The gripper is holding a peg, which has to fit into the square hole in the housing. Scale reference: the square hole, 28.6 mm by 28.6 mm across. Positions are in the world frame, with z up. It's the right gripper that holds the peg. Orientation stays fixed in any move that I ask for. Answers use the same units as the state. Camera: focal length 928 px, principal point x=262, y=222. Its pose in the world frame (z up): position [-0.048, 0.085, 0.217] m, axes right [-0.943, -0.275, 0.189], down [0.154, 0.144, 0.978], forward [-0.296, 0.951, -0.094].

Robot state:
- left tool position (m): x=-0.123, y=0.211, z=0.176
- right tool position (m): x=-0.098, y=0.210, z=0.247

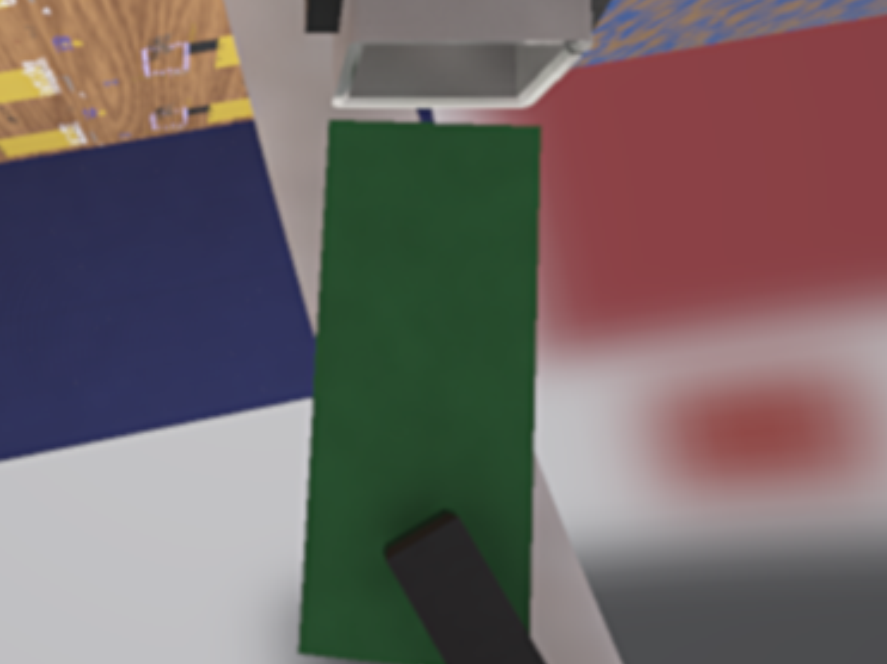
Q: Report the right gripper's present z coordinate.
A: 0.247 m
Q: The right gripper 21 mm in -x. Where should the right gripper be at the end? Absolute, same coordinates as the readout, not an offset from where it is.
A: x=-0.119, y=0.210, z=0.247
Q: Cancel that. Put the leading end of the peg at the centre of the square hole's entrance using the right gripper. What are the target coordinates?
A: x=-0.104, y=0.211, z=0.237
